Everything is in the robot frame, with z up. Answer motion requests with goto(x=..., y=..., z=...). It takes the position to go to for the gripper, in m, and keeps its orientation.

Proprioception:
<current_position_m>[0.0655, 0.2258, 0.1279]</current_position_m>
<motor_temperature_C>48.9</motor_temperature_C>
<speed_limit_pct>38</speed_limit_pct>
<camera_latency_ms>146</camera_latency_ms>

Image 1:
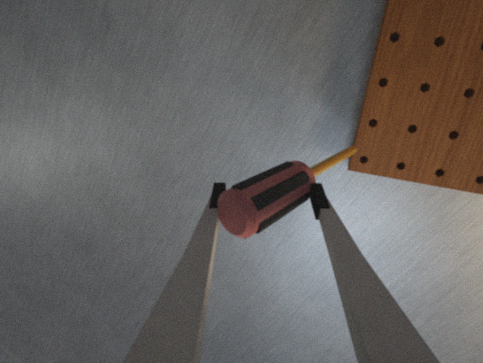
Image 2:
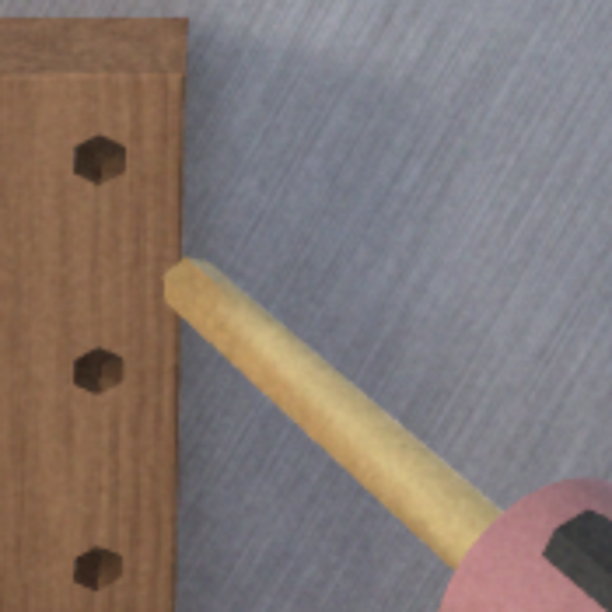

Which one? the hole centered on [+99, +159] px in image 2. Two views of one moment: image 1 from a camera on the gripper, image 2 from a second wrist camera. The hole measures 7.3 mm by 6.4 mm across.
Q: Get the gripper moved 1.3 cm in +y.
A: goto(x=0.0655, y=0.2388, z=0.1279)
